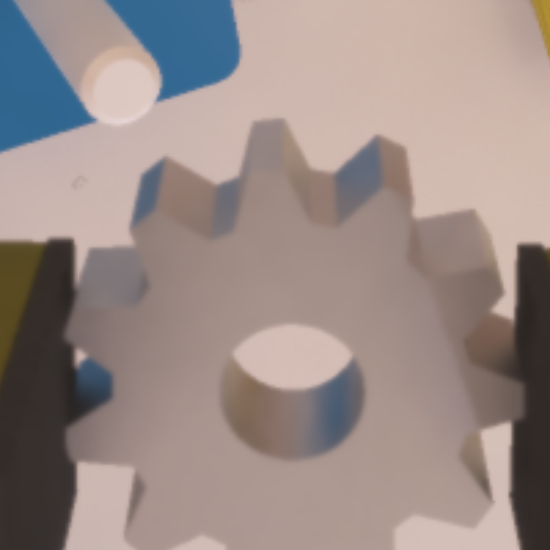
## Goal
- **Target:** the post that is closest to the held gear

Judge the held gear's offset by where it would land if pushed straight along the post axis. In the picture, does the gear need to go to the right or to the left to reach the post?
It needs to go to the right.
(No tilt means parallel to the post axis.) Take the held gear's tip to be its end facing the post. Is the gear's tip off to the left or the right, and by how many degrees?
The right, 21°
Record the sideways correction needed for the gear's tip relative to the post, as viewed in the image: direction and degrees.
Left, 21°
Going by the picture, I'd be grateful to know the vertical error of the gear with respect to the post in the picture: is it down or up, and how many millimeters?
Up, 1.0 mm
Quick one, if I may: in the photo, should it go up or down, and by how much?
Down, 1.0 mm
